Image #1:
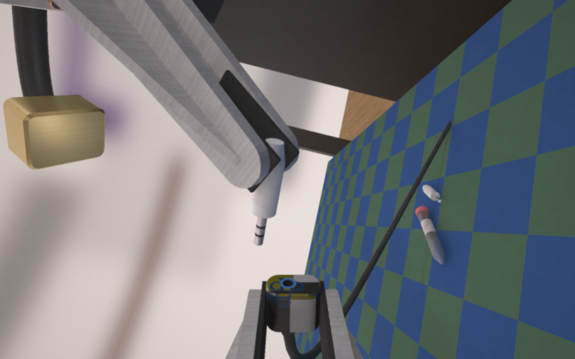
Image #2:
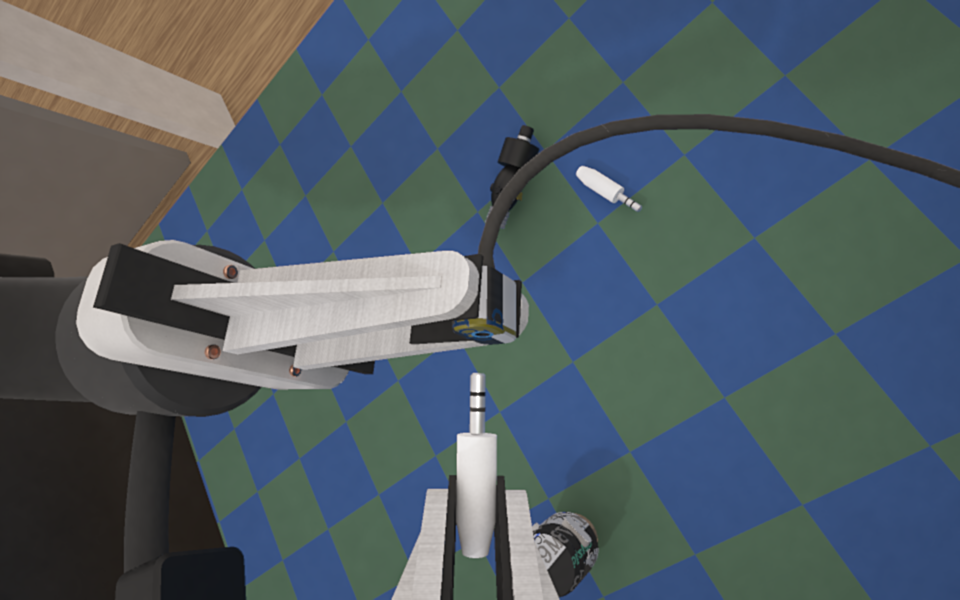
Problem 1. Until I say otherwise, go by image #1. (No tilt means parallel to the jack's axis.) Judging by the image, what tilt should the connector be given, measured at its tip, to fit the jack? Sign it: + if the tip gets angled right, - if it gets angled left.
9°
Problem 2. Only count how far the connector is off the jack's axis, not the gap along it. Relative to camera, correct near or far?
Near
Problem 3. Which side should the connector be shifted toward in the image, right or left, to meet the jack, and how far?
Right, 10.6 mm
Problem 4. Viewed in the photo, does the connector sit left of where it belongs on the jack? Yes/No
Yes
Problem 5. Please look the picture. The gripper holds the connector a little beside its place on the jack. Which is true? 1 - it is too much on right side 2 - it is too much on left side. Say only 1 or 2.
2
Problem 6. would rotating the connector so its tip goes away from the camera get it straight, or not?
no
